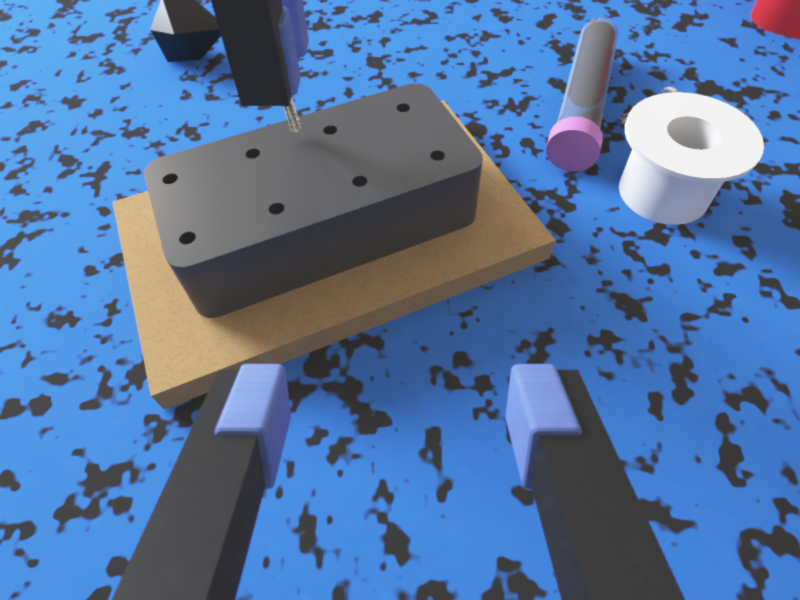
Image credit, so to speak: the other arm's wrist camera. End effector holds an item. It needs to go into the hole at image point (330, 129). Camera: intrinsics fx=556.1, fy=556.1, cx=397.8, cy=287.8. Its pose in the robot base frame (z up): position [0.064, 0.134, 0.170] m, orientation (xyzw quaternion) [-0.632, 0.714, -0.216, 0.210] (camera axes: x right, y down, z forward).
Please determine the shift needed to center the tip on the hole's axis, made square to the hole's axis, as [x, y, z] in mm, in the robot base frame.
[1.2, -11.8, 0.0]

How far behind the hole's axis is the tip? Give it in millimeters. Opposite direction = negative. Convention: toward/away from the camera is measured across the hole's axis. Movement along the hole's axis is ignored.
-0.1

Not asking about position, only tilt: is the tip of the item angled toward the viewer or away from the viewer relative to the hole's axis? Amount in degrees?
away, 10°

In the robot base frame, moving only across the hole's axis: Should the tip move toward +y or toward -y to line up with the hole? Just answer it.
-y

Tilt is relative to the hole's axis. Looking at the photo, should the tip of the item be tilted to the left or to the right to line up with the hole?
To the left.

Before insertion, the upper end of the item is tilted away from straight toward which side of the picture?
Left

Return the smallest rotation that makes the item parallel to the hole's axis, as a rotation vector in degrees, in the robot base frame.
[2, 11, 0]
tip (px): [295, 127]
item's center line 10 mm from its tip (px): [289, 107]
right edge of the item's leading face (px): [301, 126]
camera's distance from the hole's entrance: 20.9 cm
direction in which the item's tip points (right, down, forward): [0.04, 0.41, 0.91]
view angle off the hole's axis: 52°
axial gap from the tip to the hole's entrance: 3.2 mm
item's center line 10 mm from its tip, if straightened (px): [290, 104]
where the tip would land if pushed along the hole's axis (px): [297, 135]
